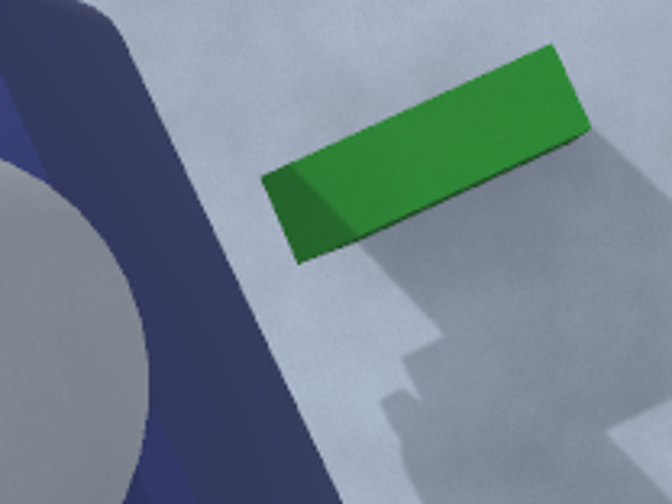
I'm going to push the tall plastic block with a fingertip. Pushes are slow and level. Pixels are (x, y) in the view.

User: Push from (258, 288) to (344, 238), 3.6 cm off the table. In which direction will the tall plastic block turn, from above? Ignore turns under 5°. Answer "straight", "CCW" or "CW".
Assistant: straight
